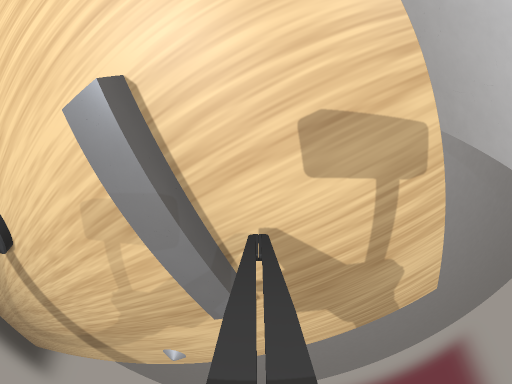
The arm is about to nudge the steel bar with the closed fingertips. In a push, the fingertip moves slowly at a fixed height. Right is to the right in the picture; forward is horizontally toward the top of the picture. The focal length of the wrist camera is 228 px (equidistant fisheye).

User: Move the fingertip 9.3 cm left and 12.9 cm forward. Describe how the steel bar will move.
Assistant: It slides along with almost no turn.

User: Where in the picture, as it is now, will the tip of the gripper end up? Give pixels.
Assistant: (91, 43)
